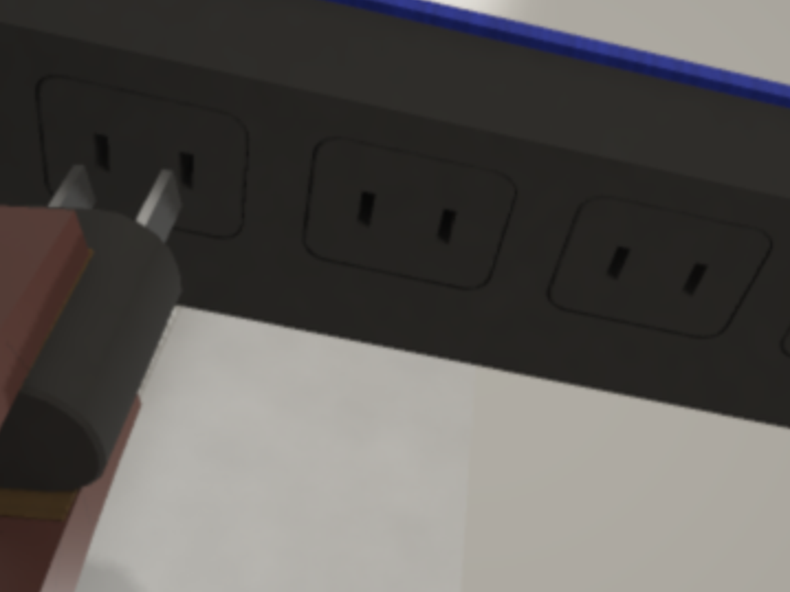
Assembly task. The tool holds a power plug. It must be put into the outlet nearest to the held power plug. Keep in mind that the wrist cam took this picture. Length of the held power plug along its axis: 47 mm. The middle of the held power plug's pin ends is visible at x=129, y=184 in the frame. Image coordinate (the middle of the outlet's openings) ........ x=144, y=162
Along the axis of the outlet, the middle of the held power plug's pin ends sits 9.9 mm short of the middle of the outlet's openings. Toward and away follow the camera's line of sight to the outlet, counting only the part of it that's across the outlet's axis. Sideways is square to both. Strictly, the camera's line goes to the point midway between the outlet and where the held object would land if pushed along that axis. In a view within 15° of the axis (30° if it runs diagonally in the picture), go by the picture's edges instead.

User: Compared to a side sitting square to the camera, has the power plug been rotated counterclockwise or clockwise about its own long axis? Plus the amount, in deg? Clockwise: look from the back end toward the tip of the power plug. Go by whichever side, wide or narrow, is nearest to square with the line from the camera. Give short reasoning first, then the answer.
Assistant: Across its tip, its midline runs from x=80, y=181 to x=178, y=186
Square to the camera, that would run from x=81, y=159 to x=175, y=208
So it's rolled about 34° counterclockwise
Answer: counterclockwise, 34 deg
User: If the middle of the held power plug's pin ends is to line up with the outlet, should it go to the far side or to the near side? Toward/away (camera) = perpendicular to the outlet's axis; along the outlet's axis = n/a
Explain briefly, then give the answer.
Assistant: Tip at x=129, y=184, outlet at x=144, y=162
Gap along the axis ≈ 9.9 mm
Pushed straight in, it lands at x=150, y=144
Its miss has a component of 19.0 px to the near side
Scale that way ≈ 5.02 px/mm
Offset = 19.0 / 5.02 = 3.8 mm
Answer: far side
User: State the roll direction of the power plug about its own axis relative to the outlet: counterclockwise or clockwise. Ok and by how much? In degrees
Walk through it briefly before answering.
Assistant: Across its tip, its midline runs from x=80, y=181 to x=178, y=186
Matched to the outlet, that would run from x=79, y=173 to x=179, y=195
So it's rolled about 12° counterclockwise
Answer: counterclockwise, 12 deg
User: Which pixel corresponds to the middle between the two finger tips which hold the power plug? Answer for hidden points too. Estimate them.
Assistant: x=60, y=307
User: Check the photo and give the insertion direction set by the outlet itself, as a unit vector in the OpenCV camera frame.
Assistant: [0.08, -0.70, 0.71]
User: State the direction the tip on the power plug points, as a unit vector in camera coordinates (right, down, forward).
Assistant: [0.09, -0.70, 0.71]
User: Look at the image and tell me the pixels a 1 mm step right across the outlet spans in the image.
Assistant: 7.0
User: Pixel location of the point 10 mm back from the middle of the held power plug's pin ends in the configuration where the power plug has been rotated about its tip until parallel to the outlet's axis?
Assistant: x=106, y=229
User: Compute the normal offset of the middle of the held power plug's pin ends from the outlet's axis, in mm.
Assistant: 3.8 mm
